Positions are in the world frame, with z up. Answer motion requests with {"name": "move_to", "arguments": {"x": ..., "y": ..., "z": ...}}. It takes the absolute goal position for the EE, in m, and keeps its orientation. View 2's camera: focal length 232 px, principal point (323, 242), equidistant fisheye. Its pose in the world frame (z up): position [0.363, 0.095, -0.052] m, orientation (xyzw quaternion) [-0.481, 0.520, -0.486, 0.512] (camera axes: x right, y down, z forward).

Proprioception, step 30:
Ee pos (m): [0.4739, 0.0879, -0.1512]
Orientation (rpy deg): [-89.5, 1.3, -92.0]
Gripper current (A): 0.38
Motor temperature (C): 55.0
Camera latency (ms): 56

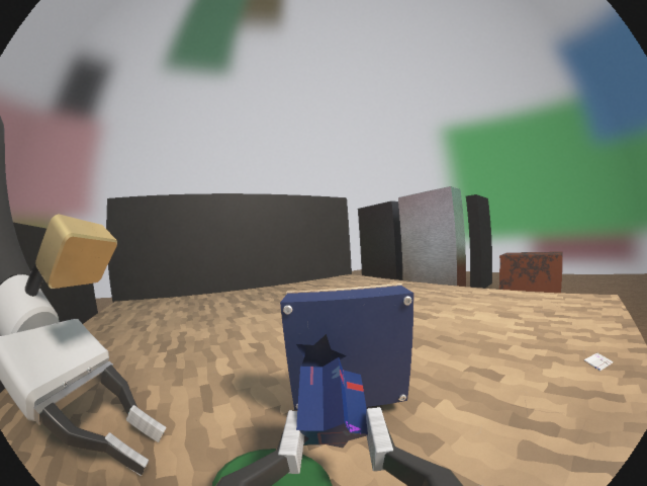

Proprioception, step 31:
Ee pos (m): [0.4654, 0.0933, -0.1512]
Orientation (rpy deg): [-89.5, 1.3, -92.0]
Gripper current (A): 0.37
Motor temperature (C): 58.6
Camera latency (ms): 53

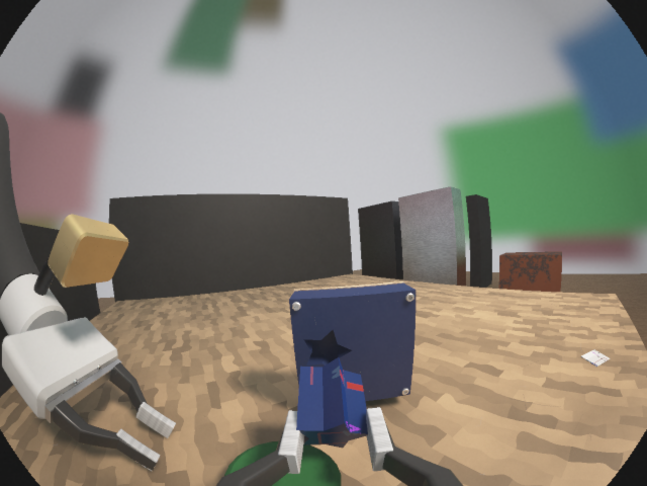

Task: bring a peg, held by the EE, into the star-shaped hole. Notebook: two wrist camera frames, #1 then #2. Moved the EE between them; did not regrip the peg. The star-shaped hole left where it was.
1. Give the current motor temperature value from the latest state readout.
58.6 C
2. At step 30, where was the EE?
[0.4739, 0.0879, -0.1512]
